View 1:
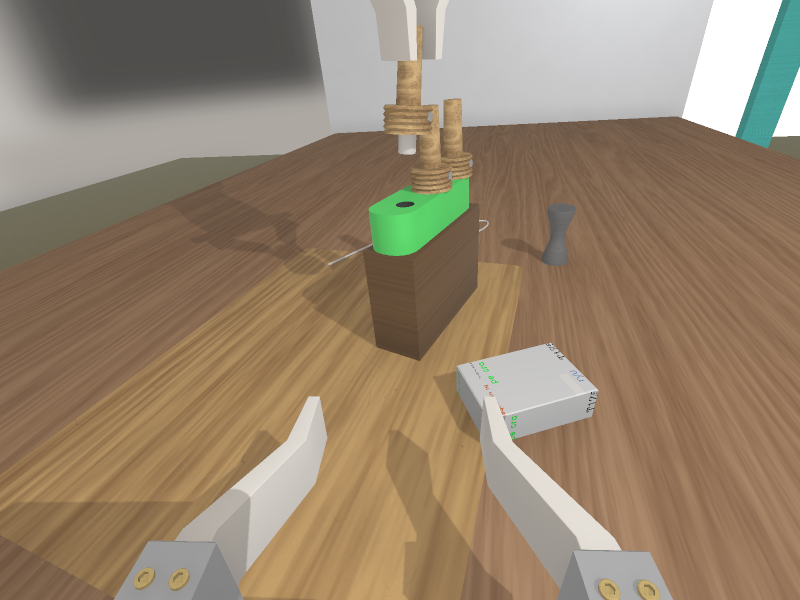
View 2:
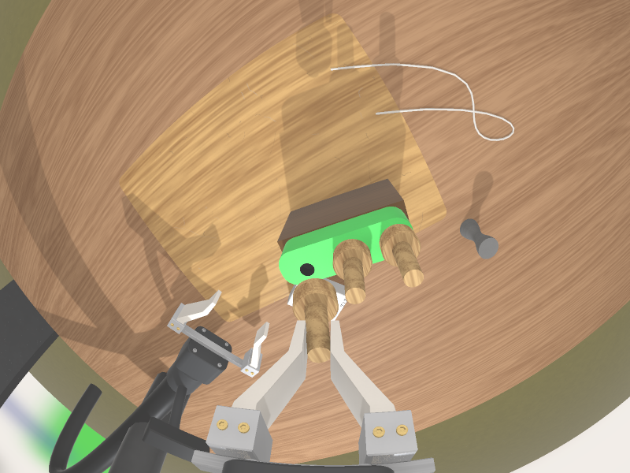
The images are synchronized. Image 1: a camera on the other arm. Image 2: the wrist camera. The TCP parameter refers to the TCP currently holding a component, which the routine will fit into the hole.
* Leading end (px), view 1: [406, 153]
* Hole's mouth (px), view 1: [405, 204]
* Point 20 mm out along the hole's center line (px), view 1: [402, 168]
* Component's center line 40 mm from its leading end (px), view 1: [409, 68]
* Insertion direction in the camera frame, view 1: [0.08, 0.86, 0.51]
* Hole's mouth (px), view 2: [307, 269]
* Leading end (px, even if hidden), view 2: [313, 286]
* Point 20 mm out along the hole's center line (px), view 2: [304, 285]
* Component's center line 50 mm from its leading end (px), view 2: [318, 344]
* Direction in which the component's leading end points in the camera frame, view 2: [-0.06, -0.46, 0.89]
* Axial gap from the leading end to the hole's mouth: 26 mm
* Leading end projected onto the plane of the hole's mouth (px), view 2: [316, 265]
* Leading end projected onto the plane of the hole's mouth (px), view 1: [410, 200]
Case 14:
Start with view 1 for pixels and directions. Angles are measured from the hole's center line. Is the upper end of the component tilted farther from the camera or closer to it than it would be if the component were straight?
farther
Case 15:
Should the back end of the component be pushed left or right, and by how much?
Left, 6°
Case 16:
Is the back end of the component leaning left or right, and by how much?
Right, 6°
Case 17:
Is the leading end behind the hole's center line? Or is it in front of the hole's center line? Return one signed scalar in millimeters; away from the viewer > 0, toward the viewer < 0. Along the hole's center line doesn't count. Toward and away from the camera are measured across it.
7
